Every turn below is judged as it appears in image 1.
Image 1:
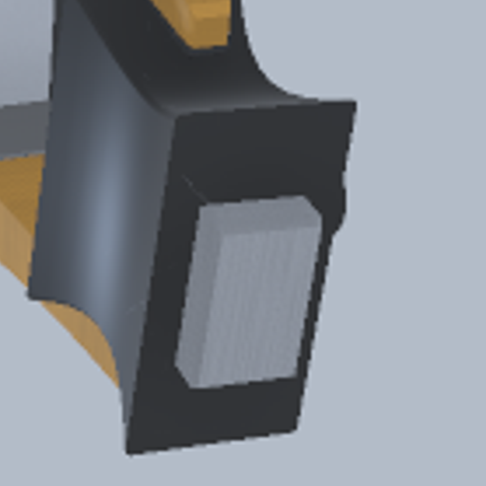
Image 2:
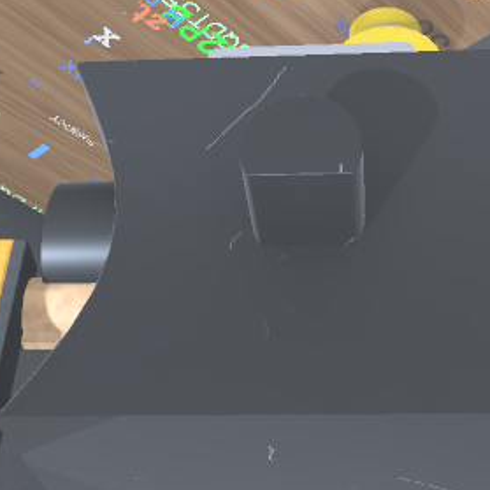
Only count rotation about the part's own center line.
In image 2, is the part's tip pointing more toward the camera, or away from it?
away

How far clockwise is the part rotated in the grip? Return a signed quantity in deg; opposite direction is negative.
4

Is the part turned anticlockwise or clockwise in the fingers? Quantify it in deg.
4° clockwise
